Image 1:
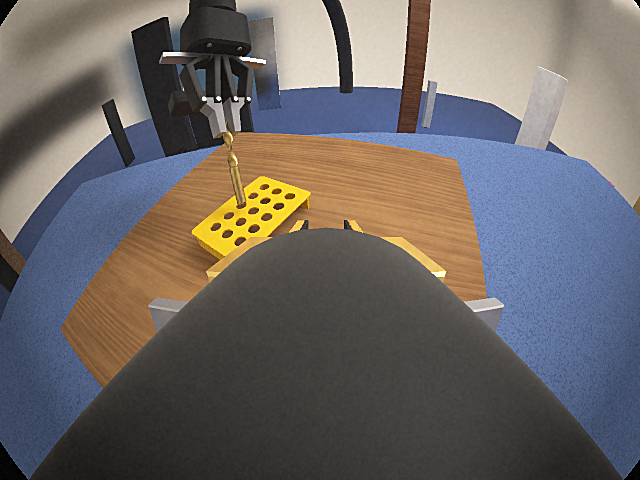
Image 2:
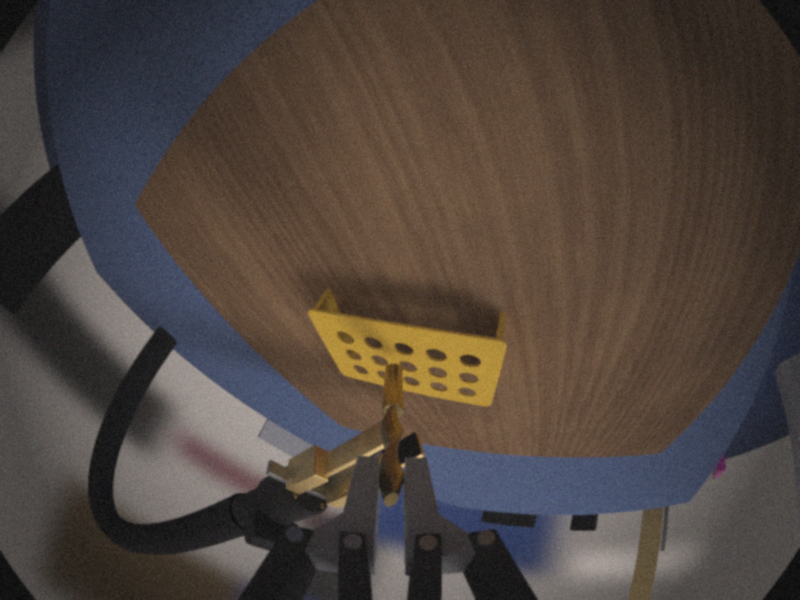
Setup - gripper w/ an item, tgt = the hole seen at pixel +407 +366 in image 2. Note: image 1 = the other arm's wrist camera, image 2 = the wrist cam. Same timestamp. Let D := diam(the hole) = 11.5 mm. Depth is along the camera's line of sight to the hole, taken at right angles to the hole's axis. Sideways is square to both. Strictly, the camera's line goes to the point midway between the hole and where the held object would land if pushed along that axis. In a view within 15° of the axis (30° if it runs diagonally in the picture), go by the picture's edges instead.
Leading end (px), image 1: (242, 203)
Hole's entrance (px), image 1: (253, 210)
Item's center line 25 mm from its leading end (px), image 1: (236, 178)
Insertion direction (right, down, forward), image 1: [0.02, 0.69, 0.72]
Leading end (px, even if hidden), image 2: (393, 369)
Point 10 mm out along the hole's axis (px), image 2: (402, 381)
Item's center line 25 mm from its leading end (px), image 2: (393, 398)
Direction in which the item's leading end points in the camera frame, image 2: [0.00, -0.33, 0.94]
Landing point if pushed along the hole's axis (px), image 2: (398, 357)
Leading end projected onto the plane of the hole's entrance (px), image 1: (244, 210)
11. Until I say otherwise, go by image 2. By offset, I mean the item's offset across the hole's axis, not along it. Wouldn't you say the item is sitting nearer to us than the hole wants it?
Yes
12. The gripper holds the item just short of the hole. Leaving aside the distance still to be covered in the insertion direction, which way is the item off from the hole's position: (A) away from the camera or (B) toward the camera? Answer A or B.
B
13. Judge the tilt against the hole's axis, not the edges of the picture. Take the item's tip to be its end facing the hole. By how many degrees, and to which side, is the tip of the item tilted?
11° to the left
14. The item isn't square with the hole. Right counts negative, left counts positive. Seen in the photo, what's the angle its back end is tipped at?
-11°
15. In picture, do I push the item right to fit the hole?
Yes
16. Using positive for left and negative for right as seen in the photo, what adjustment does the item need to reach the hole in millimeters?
-6.7 mm
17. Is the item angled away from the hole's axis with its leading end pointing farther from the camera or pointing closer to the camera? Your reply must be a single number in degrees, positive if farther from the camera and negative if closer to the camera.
32
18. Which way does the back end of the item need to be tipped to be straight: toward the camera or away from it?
The back end needs to be tipped away from the camera.
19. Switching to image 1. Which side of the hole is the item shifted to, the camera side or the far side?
The far side, 5.0 mm.
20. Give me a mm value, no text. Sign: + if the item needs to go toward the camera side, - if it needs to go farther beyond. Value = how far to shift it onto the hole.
5.0
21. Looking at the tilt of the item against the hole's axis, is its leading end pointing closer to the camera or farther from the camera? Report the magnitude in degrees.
34° closer
